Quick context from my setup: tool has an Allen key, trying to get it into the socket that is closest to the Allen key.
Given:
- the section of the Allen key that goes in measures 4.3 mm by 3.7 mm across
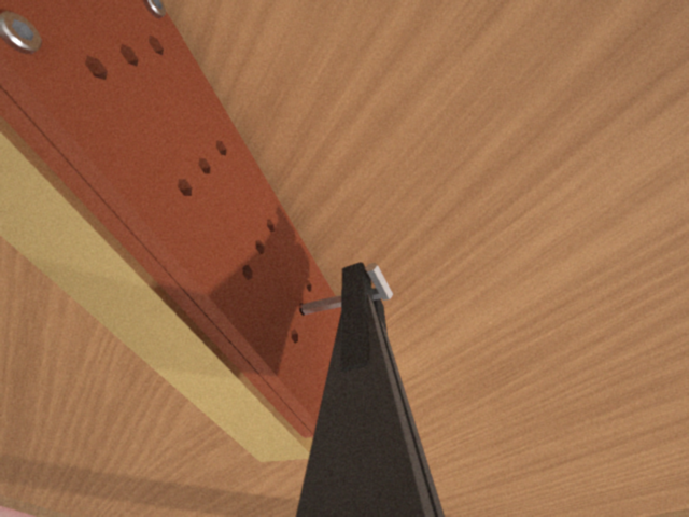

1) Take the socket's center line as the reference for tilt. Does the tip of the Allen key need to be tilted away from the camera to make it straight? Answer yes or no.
no
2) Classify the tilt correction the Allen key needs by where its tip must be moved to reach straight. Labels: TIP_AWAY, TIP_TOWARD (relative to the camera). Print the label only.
TIP_TOWARD
